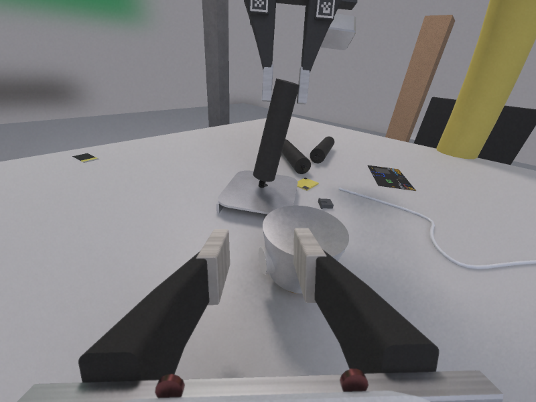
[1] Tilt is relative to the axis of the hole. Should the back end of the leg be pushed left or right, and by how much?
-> Left, 9°
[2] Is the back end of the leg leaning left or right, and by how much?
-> Right, 9°
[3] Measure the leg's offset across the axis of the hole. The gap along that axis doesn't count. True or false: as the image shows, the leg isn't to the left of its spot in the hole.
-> False
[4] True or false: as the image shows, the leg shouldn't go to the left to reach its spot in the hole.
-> True
